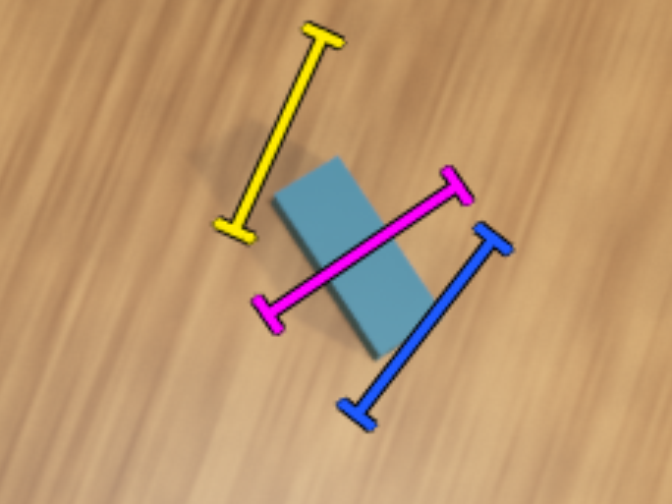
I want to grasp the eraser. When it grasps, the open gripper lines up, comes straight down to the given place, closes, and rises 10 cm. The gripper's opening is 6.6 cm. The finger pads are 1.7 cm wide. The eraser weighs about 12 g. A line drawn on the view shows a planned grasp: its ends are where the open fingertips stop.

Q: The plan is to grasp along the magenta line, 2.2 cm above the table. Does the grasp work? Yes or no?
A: No
